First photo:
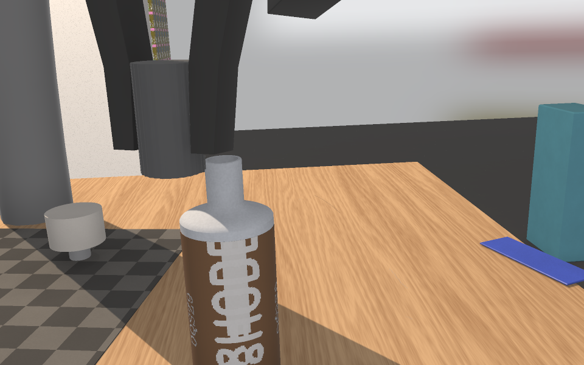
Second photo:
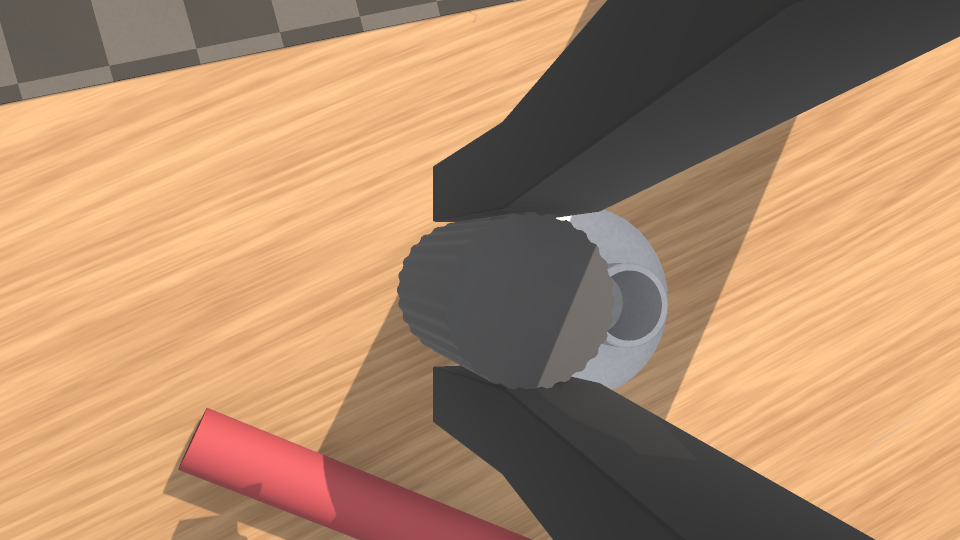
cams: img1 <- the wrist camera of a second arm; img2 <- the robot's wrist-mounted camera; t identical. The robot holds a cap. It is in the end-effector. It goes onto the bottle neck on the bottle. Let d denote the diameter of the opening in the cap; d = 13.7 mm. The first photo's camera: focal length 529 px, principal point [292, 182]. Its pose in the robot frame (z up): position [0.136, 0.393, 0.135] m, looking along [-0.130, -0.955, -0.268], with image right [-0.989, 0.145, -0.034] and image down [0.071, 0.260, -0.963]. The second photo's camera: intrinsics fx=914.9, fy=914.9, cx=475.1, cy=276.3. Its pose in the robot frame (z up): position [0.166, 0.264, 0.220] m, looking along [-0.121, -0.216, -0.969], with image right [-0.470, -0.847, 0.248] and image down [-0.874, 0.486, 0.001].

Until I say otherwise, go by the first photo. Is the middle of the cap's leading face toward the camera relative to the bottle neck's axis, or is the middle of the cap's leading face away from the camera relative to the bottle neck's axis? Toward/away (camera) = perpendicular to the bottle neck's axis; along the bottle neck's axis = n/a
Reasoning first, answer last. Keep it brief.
The first photo: leading end at [173, 170], bottle neck at [222, 159]
The second photo: leading end at [464, 289], bottle neck at [629, 305]
Let g be the gap along the axis, d the offset away from the first photo's camera, and s the offset to the right in the first photo
s ≈ -15.4 mm
In the first photo it looks -2.3 mm out along the axis: 0.98 g + 0.22 d + 0.01 s = -2.3
In the second photo it looks -22.5 mm out along the axis: 0.41 g + 0.74 d + 0.54 s = -22.5
Solving: g = 2.4 mm, d = -20.5 mm
Final answer: toward

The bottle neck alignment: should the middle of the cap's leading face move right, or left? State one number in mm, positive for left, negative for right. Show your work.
Leading end at [173, 170], bottle neck at [222, 159]
Gap along the axis ≈ 2.4 mm
Pushed straight on, it lands at [174, 177]
Its miss has a component of 49.4 px left
Scale that way ≈ 3.2 px/mm
Offset = 49.4 / 3.2 = 15.4 mm
Final answer: -15.4

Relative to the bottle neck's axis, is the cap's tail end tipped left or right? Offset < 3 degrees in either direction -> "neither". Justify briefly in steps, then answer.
Leading end at [173, 170]
30 mm back along its center line: [165, 66]
If it were straight, that would be at [163, 65]
The difference has a component of 1.6 px right
At about 3.67 px/mm, that's 1.6 / 3.67 = 0.4 mm
Its tail end leans asin(0.4 / 30) = 1° that way, so its leading end points left
Final answer: neither

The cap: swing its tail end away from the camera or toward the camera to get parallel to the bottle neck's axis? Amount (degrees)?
away, 1 degree

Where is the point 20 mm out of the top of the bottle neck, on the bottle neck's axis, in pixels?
[218, 99]

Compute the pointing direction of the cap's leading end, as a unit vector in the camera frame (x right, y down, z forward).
[0.02, 0.96, 0.29]

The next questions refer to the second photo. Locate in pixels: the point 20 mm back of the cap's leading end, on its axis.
[502, 296]

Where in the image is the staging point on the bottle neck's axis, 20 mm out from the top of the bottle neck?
[694, 310]

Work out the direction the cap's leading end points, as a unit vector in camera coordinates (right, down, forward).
[-0.24, -0.03, 0.97]

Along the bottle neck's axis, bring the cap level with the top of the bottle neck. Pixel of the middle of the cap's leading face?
[460, 289]
